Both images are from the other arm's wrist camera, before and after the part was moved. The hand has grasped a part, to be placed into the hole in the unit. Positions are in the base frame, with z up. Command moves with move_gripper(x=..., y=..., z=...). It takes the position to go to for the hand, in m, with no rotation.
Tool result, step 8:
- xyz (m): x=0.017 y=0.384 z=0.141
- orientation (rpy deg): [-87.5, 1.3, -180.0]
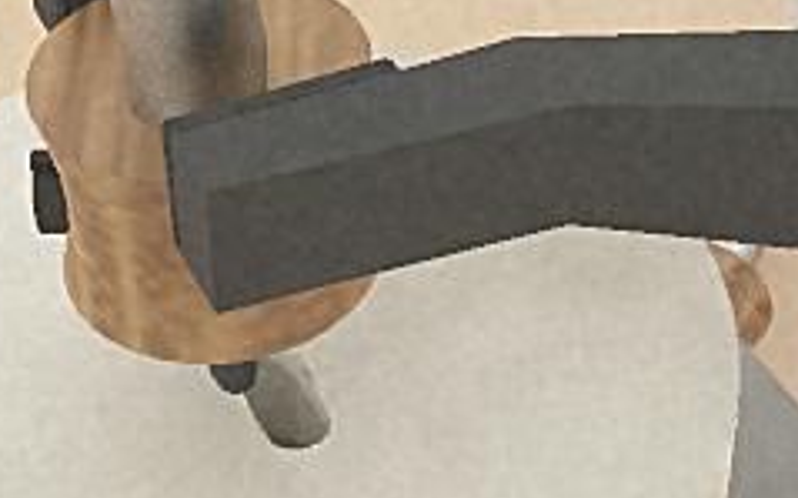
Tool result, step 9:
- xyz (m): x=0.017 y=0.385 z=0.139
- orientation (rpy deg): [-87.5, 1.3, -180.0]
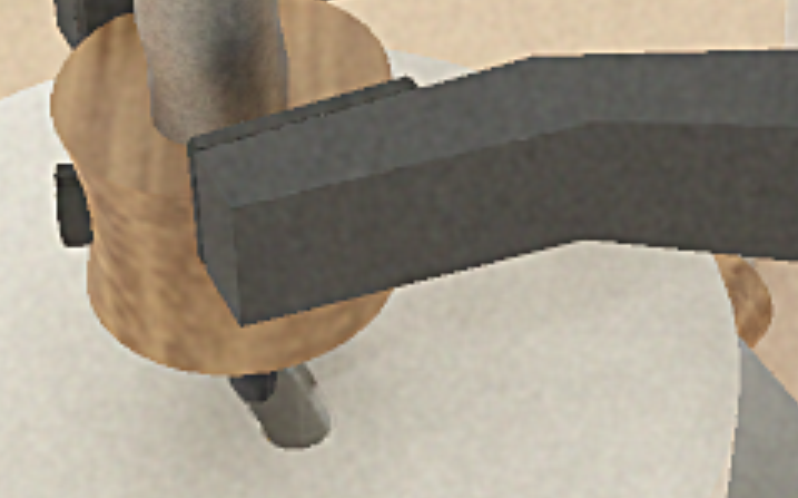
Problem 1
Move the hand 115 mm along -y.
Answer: move_gripper(x=0.017, y=0.270, z=0.139)
